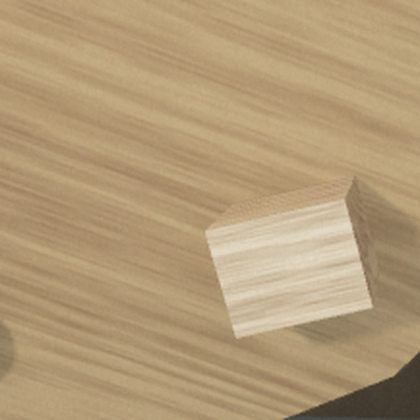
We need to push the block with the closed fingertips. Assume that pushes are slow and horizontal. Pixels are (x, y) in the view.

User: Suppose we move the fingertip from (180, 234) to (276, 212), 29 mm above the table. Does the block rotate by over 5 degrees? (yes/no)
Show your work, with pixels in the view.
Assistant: In the view, it goes mostly right.
The center of mass is at (299, 252). Projected to the push's height, it's at (295, 258).
The push's line passes above the center of mass.
Pushing right, above the center of mass, turns it clockwise.
Answer: yes
